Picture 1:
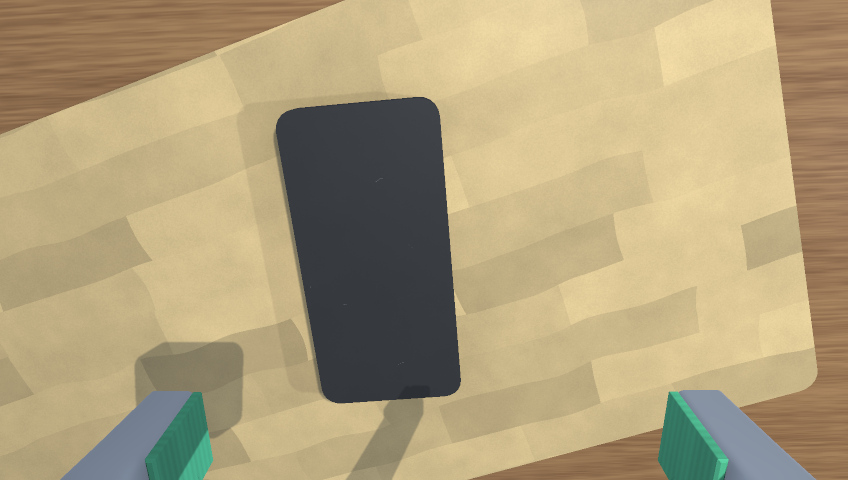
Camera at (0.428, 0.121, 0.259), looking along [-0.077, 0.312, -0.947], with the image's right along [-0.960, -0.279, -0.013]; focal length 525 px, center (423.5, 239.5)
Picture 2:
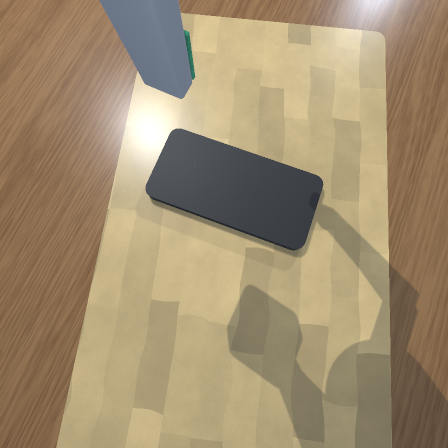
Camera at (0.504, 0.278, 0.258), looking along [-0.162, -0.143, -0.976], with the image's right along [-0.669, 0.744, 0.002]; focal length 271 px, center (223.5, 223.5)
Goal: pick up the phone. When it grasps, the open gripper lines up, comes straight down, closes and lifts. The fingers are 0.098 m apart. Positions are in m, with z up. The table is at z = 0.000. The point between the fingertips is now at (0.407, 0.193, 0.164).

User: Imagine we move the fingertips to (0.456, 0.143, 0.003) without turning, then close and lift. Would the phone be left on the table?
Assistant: Yes.

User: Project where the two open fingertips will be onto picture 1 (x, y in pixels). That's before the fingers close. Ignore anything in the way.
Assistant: (258, 92) and (467, 89)

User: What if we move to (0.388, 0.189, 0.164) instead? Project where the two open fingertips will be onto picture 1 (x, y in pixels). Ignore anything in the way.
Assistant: (294, 434) and (748, 434)

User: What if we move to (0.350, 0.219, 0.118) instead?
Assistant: (425, 440) and (730, 440)

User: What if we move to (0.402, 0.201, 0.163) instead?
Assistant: (226, 457) and (666, 457)
